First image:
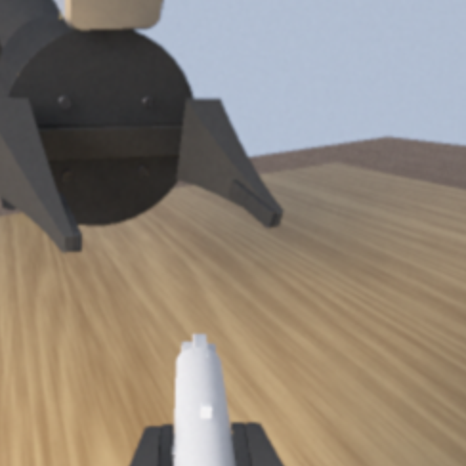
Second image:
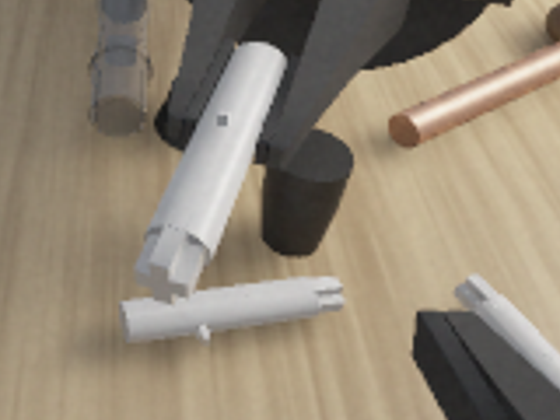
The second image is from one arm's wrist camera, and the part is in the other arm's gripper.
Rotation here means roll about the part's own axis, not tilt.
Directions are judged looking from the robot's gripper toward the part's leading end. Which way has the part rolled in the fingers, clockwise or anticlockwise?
clockwise
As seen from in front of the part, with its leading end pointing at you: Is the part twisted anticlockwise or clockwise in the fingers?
anticlockwise
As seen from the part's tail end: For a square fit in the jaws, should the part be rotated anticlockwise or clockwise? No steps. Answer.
anticlockwise
